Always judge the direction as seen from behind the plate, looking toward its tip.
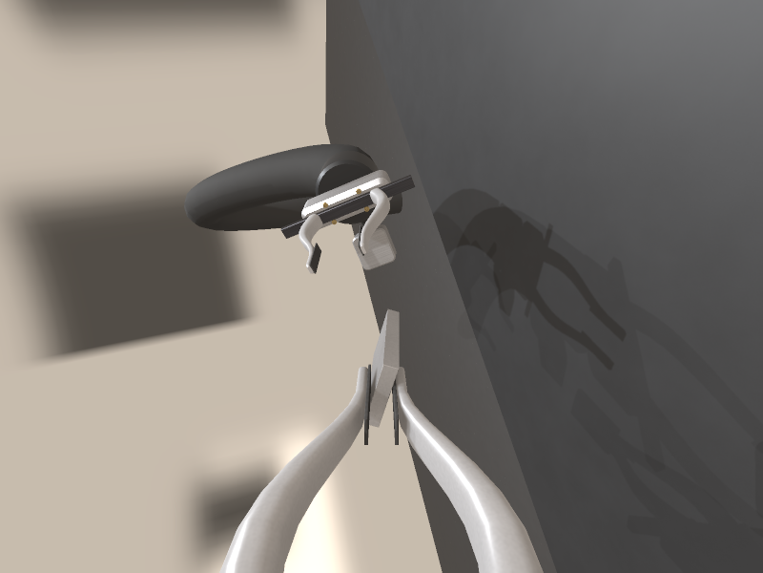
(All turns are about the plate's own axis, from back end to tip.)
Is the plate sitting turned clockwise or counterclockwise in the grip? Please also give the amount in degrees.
Clockwise, 16°
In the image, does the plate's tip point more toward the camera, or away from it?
Away
